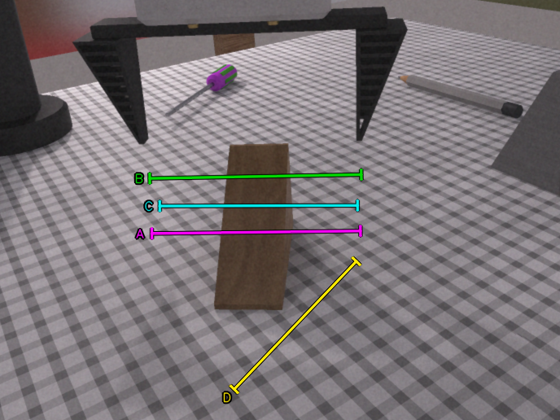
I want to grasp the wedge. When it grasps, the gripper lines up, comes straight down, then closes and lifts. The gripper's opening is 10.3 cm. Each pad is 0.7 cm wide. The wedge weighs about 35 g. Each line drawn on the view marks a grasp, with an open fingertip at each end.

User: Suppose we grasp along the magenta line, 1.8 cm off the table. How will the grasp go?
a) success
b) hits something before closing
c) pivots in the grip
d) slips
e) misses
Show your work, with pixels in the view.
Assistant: Open fingertips: (151, 233) and (360, 230)
Way in: clear.
The fingers overlap it by 1.1 cm from their tips.
Width at the pads: 3.0 cm
Once gripped, the pads press on it head-on.
Weight: about 35 g
Center of mass: (258, 222), 1.1 cm horizontally from the middle of where it's gripped
The pads can hold that.
Answer: a
